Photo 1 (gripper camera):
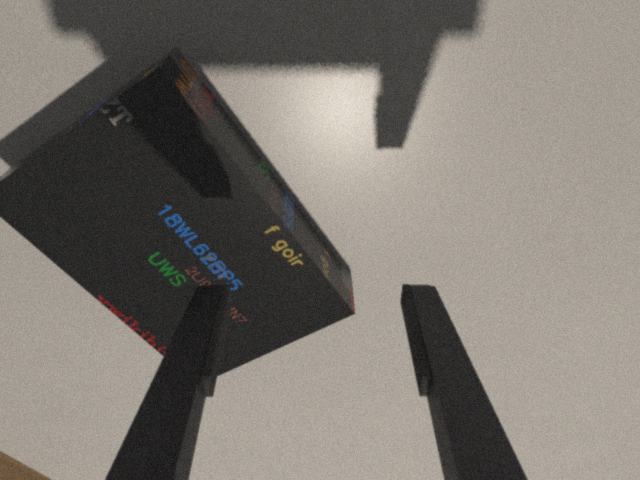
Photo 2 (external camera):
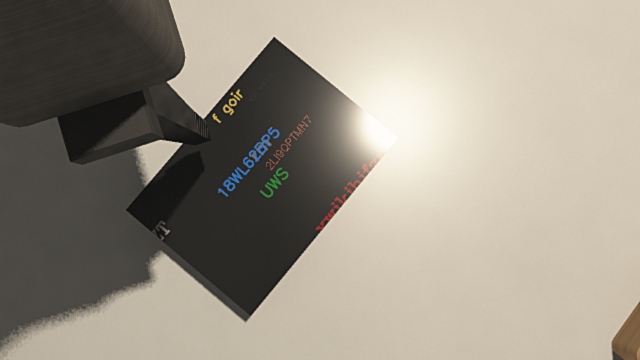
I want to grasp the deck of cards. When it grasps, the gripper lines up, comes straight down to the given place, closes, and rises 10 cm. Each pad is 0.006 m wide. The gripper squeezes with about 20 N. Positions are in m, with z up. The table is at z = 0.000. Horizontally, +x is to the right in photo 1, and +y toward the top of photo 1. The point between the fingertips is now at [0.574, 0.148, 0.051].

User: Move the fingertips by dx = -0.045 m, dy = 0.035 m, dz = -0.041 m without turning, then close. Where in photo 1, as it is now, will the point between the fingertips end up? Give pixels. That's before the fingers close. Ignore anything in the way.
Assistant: [149, 94]

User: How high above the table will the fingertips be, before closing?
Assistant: 0.011 m

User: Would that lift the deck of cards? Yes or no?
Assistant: No

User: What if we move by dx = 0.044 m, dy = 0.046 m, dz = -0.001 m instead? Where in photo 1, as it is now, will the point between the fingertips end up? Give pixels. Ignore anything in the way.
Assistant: [544, 104]

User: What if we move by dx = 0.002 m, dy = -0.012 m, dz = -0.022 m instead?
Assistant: [324, 273]

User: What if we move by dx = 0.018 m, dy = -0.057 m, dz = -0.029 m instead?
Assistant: [367, 361]
